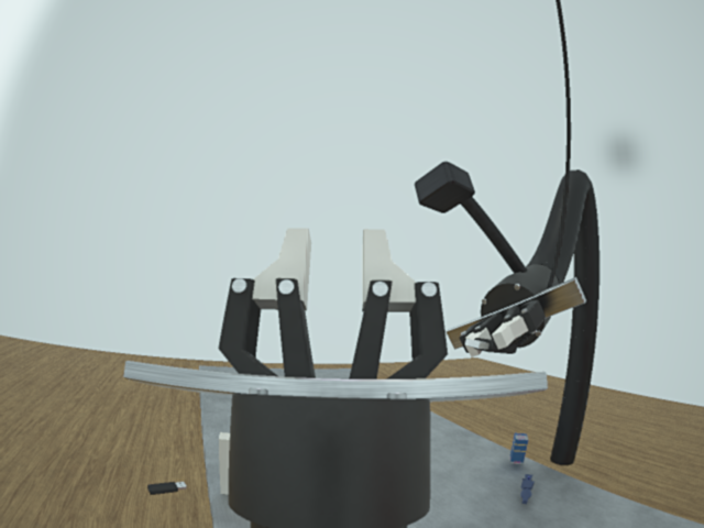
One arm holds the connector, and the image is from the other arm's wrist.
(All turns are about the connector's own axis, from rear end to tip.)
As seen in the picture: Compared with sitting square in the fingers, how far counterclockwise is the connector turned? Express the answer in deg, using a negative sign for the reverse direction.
-26

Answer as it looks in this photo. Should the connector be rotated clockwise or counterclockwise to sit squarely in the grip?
counterclockwise

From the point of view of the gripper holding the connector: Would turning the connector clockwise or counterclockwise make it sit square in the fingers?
clockwise

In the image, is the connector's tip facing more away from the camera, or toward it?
toward
